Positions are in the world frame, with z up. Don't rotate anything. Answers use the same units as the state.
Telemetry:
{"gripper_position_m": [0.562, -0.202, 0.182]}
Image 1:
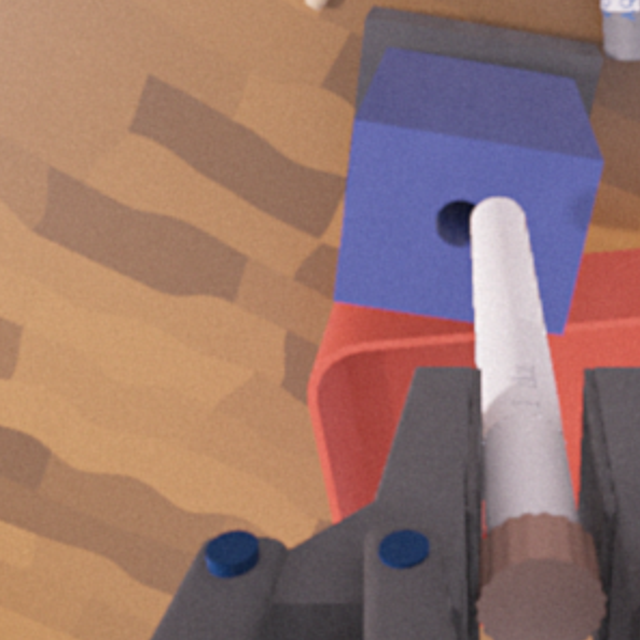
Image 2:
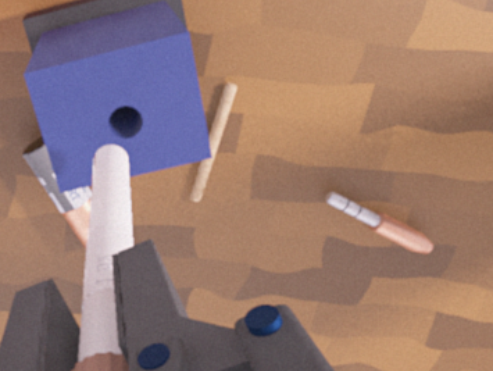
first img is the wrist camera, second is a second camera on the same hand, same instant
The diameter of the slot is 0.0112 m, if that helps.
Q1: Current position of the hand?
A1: [0.562, -0.202, 0.182]
